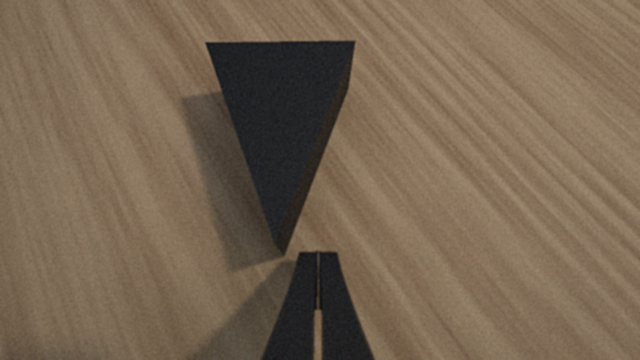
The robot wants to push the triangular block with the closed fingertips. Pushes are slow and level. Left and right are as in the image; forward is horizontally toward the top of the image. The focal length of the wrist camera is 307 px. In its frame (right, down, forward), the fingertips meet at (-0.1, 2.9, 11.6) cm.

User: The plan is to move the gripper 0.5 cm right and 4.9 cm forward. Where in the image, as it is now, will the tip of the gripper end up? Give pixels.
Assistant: (330, 140)

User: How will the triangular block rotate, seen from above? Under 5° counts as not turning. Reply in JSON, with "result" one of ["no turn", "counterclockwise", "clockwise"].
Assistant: {"result": "no turn"}

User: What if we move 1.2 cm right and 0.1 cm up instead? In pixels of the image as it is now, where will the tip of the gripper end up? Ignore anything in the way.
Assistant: (349, 256)

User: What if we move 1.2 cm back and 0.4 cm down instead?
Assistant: (318, 289)

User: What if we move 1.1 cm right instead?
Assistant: (348, 256)

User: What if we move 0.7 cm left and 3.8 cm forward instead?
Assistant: (302, 164)
